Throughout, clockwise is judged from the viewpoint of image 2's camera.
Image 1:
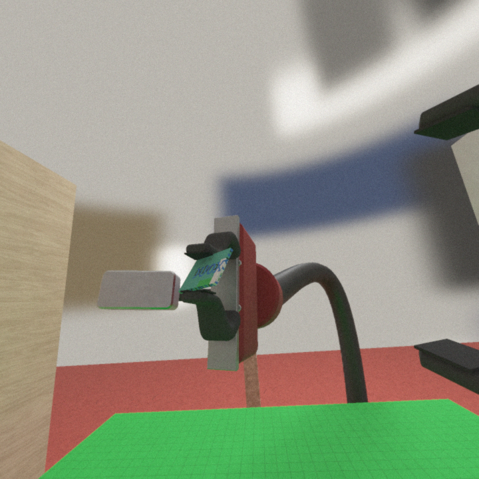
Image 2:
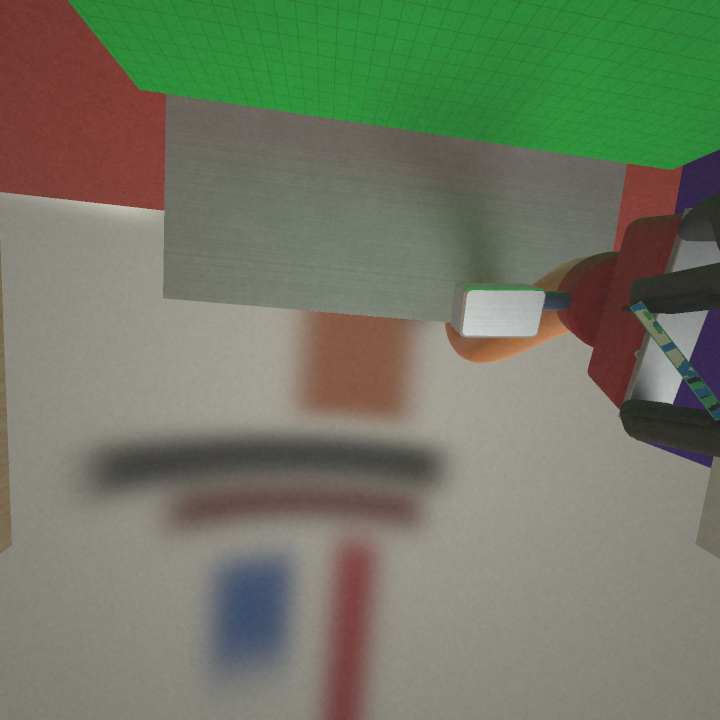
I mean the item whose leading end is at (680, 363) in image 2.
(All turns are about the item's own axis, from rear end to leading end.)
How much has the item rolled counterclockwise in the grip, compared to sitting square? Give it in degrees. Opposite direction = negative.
29.1

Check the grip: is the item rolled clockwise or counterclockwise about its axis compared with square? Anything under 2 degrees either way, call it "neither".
Counterclockwise
